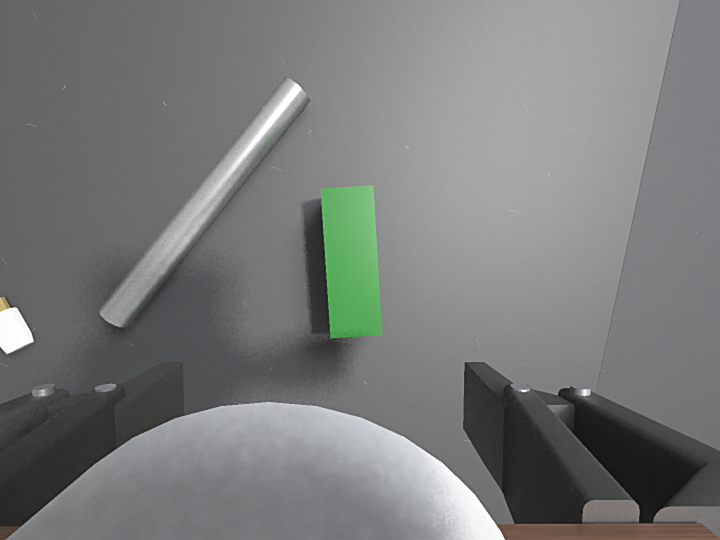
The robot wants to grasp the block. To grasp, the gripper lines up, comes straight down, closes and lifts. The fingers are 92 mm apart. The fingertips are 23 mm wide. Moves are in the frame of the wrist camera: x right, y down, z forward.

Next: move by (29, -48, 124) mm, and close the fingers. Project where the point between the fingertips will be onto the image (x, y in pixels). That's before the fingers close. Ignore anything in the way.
(387, 259)

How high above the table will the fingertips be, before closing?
13 mm

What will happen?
It's held firmly, and lifts cleanly.
